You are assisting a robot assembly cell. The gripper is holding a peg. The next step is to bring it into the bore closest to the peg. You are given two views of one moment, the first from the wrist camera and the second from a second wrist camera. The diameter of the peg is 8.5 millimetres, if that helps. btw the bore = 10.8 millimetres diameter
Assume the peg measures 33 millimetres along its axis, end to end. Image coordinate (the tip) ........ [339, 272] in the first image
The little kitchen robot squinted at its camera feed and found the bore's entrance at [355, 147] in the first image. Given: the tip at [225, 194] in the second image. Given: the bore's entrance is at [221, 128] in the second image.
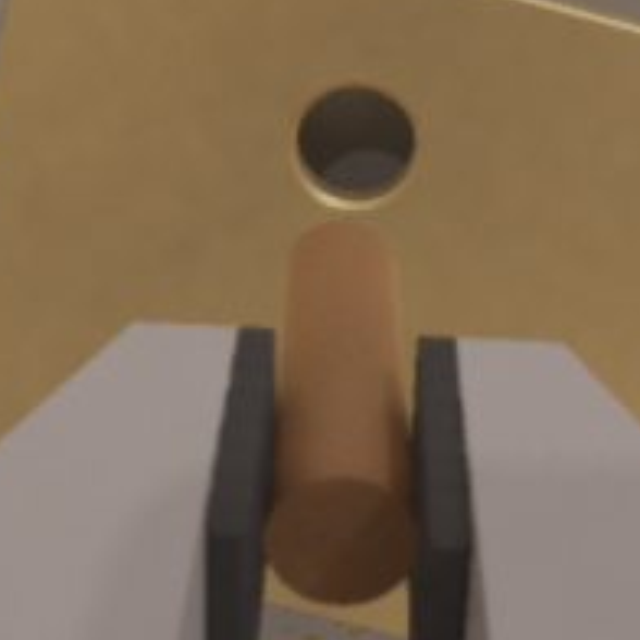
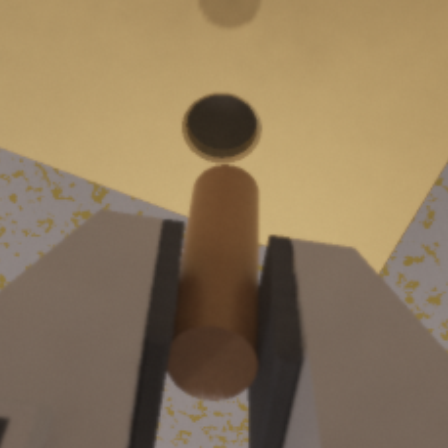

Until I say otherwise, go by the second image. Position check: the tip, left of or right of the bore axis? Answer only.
Right
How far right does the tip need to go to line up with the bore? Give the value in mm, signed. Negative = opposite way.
-1.3
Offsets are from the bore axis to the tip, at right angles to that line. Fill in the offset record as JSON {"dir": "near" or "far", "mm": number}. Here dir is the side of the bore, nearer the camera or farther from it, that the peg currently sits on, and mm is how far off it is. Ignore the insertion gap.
{"dir": "near", "mm": 2.4}
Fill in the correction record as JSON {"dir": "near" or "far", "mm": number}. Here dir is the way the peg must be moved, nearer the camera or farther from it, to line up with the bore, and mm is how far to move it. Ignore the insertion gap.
{"dir": "far", "mm": 2.4}
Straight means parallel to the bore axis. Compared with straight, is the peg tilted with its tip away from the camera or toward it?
It's tilted with its tip away from the camera.
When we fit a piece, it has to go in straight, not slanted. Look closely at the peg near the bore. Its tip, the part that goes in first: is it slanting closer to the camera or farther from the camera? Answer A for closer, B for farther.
B
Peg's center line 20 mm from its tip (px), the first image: [340, 416]
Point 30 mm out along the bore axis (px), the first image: [355, 284]
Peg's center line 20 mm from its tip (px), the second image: [217, 285]
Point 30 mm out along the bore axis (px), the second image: [211, 244]
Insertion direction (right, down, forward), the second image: [0.09, -0.43, 0.90]
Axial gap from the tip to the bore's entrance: 22.3 mm
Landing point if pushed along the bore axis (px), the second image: [231, 115]
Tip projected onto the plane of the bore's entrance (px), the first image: [342, 172]
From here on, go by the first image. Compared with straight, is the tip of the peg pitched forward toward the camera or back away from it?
The tip is pitched forward toward the camera.
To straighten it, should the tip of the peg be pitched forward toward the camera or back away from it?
The tip should be pitched back away from the camera.
